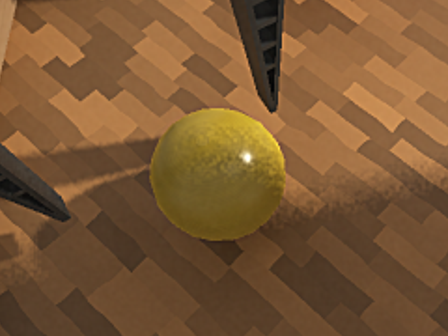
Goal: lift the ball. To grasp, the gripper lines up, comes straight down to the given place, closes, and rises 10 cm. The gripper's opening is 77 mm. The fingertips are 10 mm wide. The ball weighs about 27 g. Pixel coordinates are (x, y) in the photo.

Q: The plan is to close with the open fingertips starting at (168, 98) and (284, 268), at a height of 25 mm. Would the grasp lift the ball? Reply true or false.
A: true
